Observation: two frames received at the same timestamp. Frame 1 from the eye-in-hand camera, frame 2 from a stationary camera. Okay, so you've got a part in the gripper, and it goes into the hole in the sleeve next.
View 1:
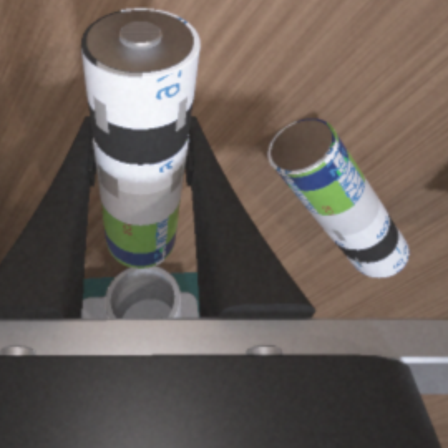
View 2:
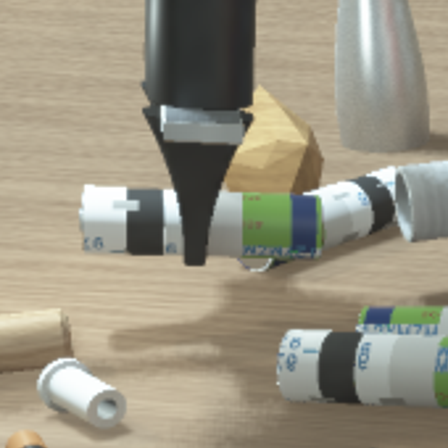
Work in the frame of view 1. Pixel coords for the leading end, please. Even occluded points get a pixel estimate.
(140, 235)
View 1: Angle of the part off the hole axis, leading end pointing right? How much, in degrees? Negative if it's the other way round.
-5
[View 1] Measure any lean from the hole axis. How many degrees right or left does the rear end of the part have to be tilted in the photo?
5° left.
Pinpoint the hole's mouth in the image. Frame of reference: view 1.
(142, 297)
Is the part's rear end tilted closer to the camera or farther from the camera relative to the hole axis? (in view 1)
Closer
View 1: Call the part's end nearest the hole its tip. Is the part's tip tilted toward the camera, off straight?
No.
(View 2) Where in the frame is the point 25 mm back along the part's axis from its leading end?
(238, 225)
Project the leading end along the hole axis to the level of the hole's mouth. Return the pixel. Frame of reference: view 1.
(150, 283)
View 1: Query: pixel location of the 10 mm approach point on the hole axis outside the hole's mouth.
(138, 281)
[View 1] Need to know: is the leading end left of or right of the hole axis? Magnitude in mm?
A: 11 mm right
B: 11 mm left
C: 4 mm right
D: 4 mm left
C
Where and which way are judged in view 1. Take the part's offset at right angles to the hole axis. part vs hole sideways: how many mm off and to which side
4 mm, right
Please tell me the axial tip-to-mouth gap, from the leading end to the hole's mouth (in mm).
27
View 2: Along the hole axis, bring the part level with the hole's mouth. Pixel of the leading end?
(402, 217)
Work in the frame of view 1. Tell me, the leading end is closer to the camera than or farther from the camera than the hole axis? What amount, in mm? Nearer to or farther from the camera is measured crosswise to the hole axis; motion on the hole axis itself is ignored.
5 mm farther
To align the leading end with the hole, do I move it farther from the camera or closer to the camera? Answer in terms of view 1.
Closer
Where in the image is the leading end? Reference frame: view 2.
(320, 227)
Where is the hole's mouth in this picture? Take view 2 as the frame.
(403, 204)
